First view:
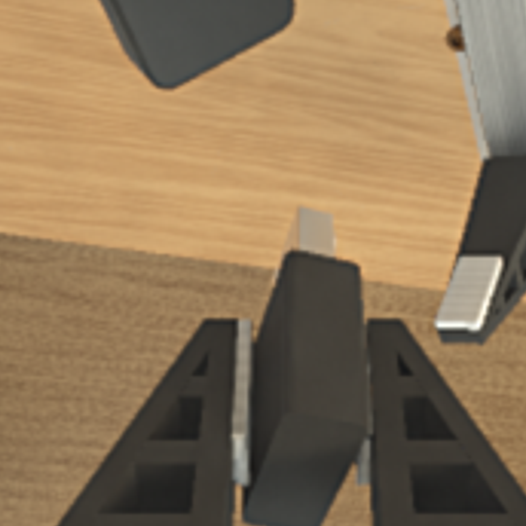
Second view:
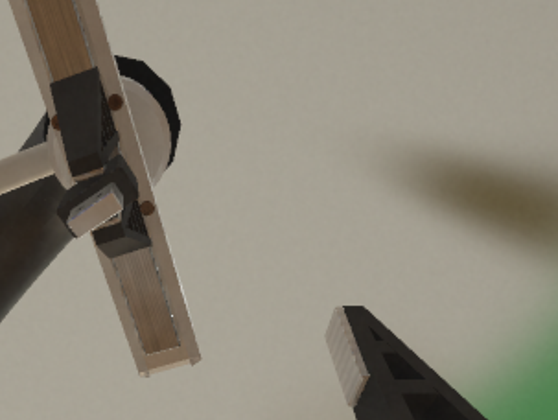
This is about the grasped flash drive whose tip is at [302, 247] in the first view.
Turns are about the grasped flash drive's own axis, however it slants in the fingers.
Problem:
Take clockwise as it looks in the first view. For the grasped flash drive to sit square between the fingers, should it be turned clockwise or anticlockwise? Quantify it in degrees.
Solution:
anticlockwise, 16°
